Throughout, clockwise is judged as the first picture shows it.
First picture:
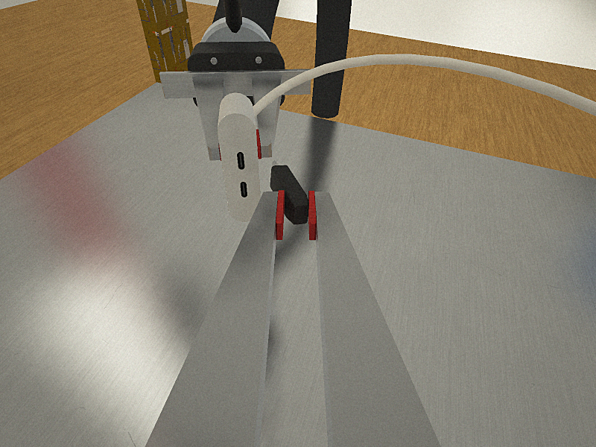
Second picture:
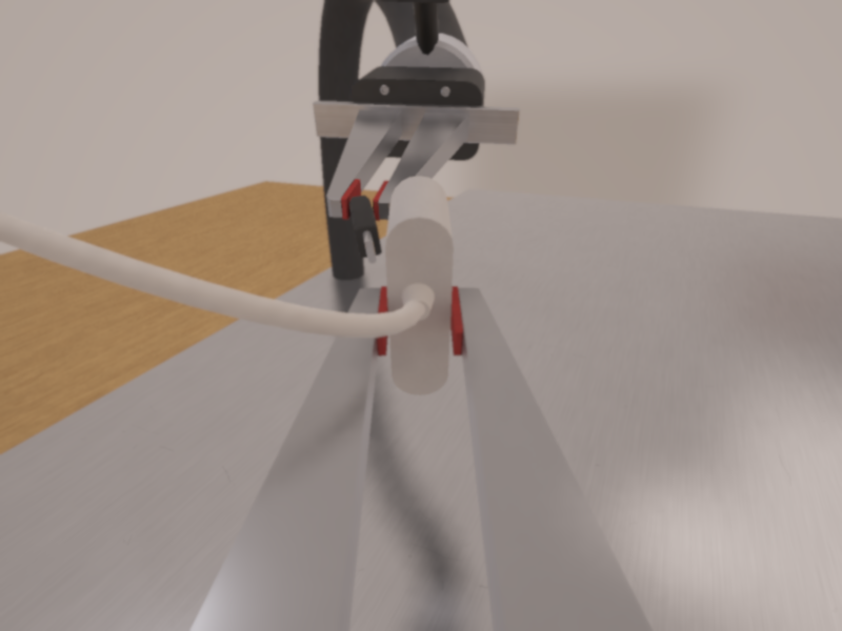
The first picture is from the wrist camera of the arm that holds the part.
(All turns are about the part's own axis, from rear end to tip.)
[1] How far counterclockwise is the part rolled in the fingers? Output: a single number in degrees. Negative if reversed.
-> -6.7
